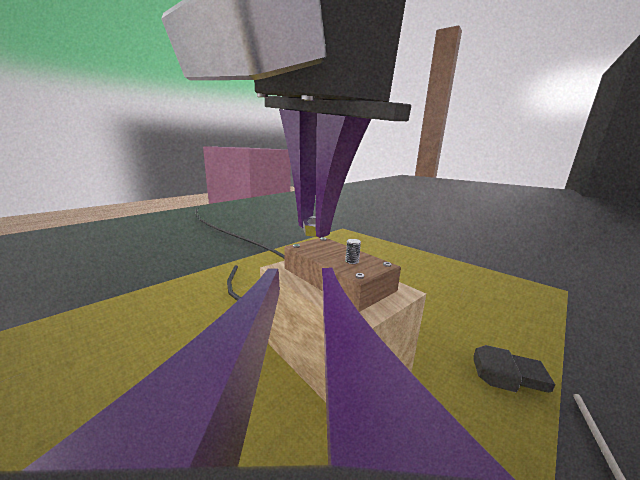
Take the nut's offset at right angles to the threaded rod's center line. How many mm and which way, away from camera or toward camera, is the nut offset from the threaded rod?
9.0 mm away from the camera.
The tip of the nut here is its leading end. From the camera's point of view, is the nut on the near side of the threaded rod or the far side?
The far side.
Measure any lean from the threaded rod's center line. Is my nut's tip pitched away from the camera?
Yes.
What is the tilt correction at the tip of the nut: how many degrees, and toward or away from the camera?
11° toward the camera
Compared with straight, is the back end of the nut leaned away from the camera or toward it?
Toward the camera
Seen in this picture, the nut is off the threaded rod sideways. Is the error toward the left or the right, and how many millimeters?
Toward the left, 22.1 mm
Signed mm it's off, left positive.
22.1 mm
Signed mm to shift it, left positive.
-22.1 mm
